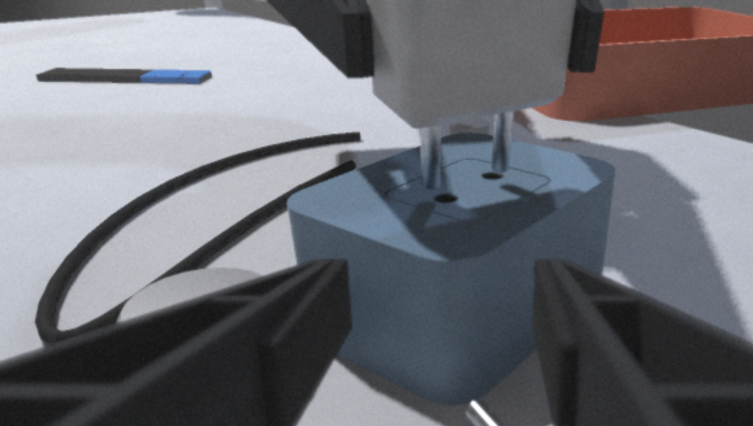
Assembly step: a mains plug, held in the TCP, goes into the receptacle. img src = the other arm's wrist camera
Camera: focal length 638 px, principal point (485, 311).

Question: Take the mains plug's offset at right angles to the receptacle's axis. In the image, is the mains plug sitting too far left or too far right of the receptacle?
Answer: Left
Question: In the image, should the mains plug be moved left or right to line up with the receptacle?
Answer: Right
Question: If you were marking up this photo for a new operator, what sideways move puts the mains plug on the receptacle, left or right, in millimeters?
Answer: Right, 0.9 mm
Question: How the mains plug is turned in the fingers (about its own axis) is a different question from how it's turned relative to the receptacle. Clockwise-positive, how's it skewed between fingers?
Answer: -18°
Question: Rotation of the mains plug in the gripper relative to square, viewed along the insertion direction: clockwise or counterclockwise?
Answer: Counterclockwise
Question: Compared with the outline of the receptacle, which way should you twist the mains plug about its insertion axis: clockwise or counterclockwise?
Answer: Twist it counterclockwise.
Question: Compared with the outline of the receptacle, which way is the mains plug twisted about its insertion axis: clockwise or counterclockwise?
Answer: It's twisted clockwise.
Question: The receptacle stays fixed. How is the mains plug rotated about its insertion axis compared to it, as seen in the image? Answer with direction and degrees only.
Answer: clockwise 23 degrees
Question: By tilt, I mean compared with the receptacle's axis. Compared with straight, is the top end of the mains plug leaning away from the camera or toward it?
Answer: Toward
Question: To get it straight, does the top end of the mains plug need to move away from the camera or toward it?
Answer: Away
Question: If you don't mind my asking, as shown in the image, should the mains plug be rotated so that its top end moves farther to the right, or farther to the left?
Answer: Its top end should move 2° farther to the left.
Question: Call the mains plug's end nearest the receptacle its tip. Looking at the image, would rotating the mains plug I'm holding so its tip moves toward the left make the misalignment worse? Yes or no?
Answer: Yes
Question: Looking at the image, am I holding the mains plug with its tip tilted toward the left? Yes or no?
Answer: Yes
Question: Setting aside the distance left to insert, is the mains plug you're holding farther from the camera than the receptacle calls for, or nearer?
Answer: Nearer
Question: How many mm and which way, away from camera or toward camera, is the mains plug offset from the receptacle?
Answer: 2.9 mm toward the camera.
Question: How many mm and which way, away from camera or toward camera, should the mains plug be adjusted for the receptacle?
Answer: 2.9 mm away from the camera.
